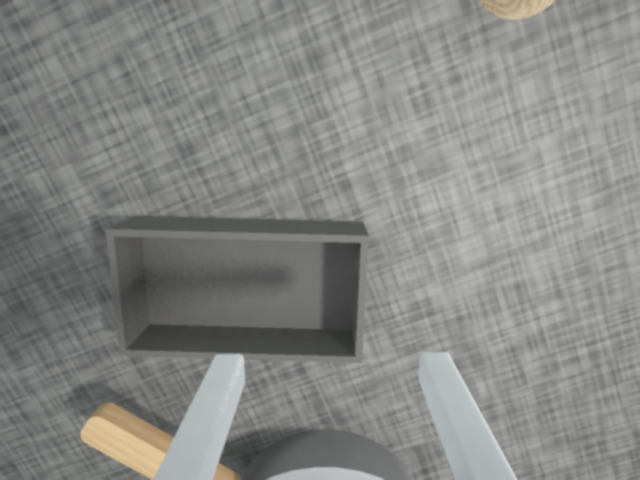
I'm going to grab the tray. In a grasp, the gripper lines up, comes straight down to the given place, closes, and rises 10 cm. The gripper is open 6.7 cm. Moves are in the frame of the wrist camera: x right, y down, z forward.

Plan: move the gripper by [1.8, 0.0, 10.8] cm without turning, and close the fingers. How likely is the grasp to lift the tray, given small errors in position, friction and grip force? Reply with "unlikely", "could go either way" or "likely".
likely

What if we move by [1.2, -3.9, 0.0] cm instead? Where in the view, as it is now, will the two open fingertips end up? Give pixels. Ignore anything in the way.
[277, 265] and [450, 263]

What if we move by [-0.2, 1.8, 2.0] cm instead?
[248, 395] and [402, 394]

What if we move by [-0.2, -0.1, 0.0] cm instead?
[239, 364] and [412, 363]
